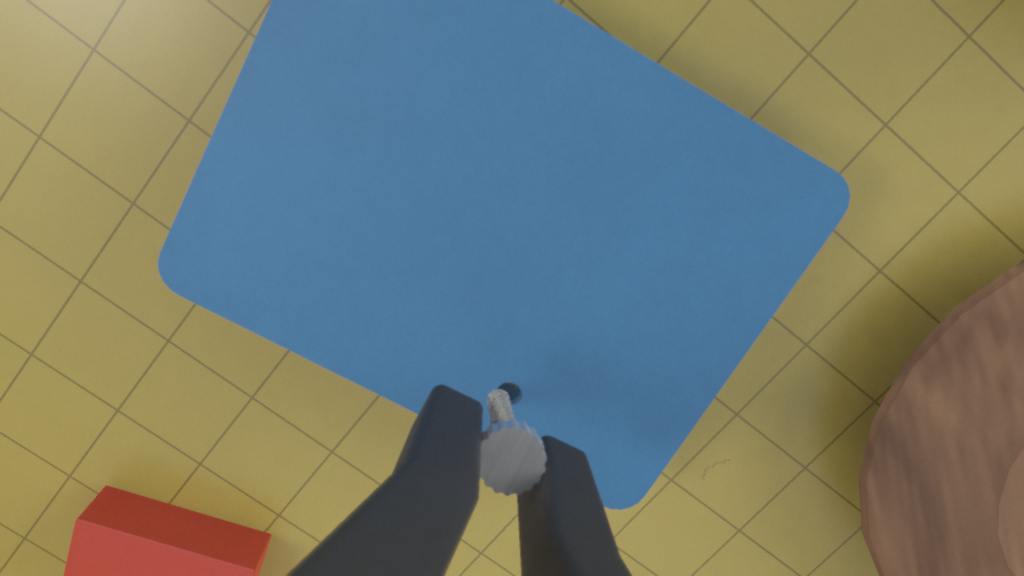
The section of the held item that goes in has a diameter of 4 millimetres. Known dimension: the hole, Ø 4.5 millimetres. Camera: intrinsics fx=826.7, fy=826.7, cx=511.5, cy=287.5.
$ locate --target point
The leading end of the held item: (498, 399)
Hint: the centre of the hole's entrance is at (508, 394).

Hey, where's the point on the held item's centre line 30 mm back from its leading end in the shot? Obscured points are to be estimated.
(509, 453)

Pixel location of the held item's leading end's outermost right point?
(509, 399)

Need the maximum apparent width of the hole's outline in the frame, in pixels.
25 px

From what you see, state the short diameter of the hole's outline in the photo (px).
22 px

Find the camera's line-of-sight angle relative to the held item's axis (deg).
15°

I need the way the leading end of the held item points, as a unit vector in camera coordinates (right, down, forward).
[-0.07, -0.12, 0.99]

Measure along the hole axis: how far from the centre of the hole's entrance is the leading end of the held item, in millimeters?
4.8 mm

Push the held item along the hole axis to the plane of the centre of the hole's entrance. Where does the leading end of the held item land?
(498, 387)

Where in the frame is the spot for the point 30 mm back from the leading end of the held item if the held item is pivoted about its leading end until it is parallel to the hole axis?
(494, 495)

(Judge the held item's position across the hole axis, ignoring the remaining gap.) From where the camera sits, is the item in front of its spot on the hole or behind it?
in front

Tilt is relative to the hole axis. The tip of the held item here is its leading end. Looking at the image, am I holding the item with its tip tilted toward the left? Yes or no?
Yes

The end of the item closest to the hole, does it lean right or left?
It leans left.

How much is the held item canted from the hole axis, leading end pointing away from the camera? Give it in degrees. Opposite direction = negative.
+12

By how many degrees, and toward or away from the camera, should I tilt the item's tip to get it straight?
12 degrees, toward the camera.

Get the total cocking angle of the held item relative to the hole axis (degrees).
13°
